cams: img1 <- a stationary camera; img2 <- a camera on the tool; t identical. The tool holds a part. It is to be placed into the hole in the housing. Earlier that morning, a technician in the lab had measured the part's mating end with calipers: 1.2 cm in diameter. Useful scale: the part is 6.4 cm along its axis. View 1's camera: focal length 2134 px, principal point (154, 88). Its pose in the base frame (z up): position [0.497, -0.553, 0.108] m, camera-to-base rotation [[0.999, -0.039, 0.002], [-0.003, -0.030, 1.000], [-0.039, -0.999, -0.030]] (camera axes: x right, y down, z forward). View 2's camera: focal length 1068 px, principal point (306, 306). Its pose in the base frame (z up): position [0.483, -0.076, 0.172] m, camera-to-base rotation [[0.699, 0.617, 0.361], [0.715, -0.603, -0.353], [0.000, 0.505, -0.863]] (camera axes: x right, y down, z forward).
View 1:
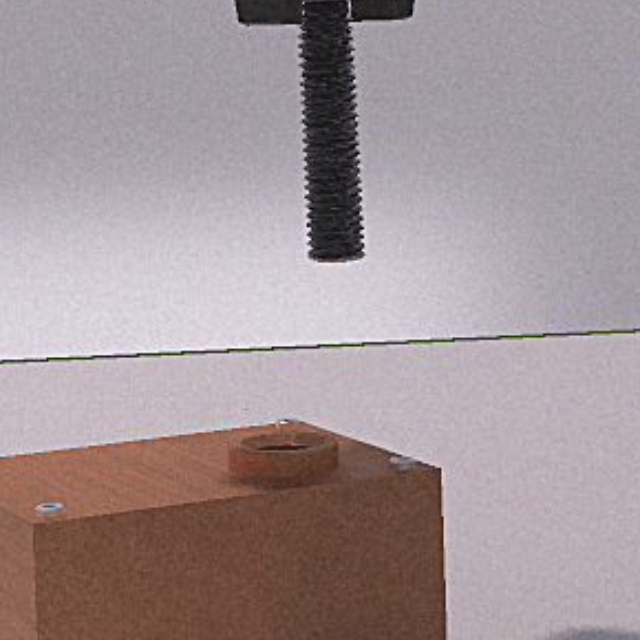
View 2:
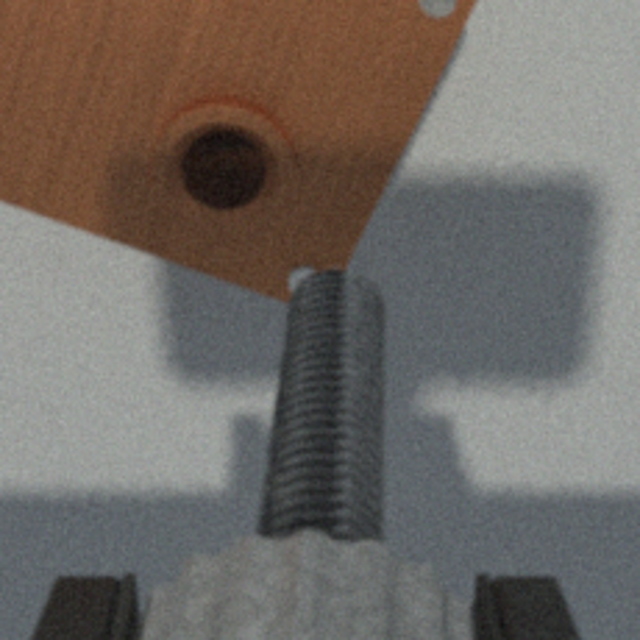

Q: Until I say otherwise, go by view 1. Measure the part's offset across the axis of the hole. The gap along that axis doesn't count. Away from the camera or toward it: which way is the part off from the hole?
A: away
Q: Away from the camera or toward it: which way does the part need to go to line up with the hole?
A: toward
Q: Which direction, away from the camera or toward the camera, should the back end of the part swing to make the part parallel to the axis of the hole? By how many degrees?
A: Away, 4 degrees
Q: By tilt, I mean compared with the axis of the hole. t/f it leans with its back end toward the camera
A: true
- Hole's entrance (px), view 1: (282, 441)
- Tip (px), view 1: (336, 257)
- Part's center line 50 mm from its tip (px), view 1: (324, 12)
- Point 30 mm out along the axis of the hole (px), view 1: (277, 291)
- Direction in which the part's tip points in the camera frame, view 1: [0.06, 0.99, 0.10]
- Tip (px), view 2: (336, 306)
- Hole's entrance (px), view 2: (222, 176)
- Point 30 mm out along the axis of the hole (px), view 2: (206, 272)
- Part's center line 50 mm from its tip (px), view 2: (313, 626)
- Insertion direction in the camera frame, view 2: [0.00, -0.51, 0.86]
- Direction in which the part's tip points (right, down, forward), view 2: [0.06, -0.53, 0.84]
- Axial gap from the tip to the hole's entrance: 35.1 mm
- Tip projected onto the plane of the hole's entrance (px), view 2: (330, 189)
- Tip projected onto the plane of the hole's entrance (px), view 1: (342, 429)
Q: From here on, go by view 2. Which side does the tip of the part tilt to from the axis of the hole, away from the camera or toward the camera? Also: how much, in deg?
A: Toward, 2 degrees
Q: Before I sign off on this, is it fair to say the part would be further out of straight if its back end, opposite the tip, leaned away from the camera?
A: Yes
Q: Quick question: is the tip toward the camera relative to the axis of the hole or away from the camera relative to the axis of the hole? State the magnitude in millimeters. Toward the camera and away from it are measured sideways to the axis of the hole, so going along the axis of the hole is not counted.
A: Away, 1.0 mm
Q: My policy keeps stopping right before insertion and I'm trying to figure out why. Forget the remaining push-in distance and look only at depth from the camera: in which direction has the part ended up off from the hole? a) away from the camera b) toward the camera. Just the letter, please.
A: a
